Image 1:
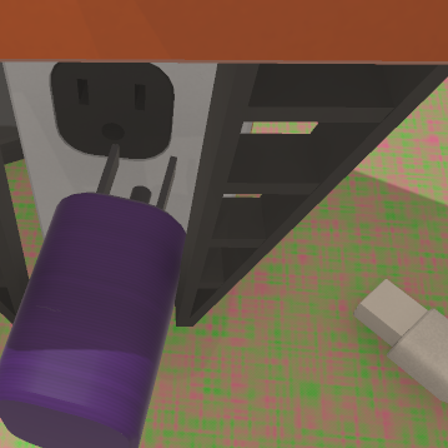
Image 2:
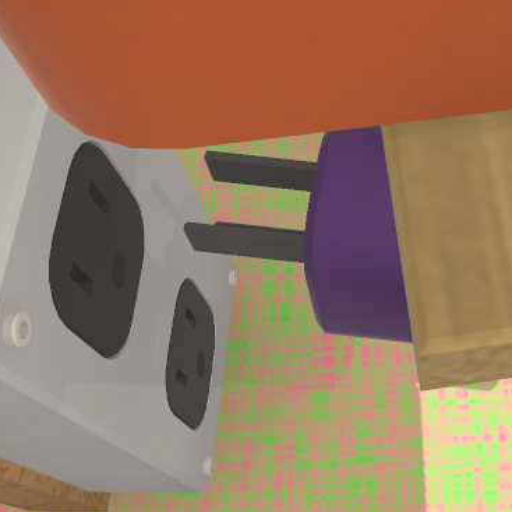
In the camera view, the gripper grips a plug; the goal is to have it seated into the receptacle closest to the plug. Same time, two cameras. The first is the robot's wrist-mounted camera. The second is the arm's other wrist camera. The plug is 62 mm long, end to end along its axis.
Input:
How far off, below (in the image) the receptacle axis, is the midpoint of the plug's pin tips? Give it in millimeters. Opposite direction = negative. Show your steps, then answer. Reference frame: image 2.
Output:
Tip at [206, 217], receptacle at [104, 253]
Gap along the axis ≈ 12.5 mm
Pushed straight in, it lands at [127, 216]
Its miss has a component of 37.9 px toward the top of the picture
Scale that way ≈ 6.53 px/mm
Offset = 37.9 / 6.53 = 5.8 mm
Answer: -5.8

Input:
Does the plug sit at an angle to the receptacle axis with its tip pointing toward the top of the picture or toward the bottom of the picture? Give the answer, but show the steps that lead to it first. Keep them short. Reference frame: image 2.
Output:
Tip at [206, 217]
20 mm back along its center line: [330, 231]
If it were straight, that would be at [331, 218]
The difference has a component of 12.3 px toward the bottom of the picture
At about 6.32 px/mm, that's 12.3 / 6.32 = 1.9 mm
Its tail end leans asin(1.9 / 20) = 5° that way, so its tip points toward the top of the picture
Answer: up

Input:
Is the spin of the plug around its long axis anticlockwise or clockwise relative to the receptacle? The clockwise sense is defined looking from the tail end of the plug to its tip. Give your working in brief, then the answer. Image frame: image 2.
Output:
Across its tip, its midline runs from [195, 256] to [216, 179]
Matched to the receptacle, that would run from [195, 257] to [216, 178]
So it's rolled about 2° clockwise
Answer: clockwise

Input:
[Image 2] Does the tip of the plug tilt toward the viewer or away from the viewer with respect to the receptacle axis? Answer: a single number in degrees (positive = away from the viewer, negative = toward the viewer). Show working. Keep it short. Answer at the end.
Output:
If it were straight, the plug would be seen about 74° from end-on
It's seen about 73° from end-on
Its tail end leans 74 - 73 = 1° toward the viewer, so its tip points away from the viewer
Answer: 1

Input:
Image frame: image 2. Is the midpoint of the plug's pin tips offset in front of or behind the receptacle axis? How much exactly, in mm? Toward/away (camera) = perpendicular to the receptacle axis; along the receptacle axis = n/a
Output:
behind, 8.6 mm
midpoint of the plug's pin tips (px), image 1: [143, 174]
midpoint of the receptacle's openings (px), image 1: [112, 112]
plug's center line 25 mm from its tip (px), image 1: [115, 267]
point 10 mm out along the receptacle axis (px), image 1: [104, 145]
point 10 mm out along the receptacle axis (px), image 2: [172, 254]
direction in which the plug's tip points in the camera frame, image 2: [-0.99, -0.11, 0.02]
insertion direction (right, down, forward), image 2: [-1.00, -0.01, 0.00]
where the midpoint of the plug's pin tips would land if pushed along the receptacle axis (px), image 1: [151, 133]

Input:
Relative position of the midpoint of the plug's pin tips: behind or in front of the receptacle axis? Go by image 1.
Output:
behind

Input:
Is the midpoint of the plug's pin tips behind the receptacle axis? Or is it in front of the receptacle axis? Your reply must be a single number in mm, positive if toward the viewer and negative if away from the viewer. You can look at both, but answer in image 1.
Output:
-3.6
